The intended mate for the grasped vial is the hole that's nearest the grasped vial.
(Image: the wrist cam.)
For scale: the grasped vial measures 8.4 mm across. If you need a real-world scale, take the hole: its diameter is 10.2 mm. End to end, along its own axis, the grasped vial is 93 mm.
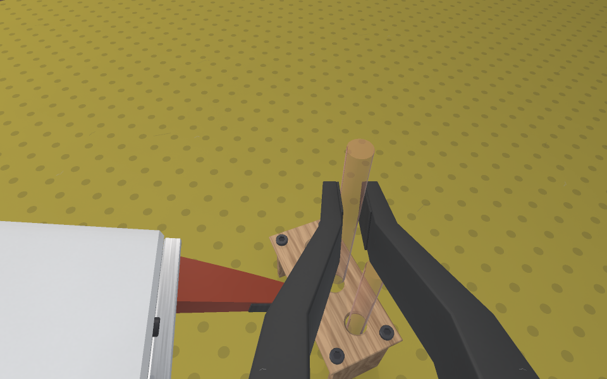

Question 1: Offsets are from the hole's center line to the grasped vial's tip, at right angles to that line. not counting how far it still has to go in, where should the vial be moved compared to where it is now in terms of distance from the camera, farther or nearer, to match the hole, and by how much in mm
nearer, 1.1 mm
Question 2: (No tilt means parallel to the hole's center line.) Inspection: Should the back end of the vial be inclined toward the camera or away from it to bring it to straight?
The back end should be inclined 5° away from the camera.
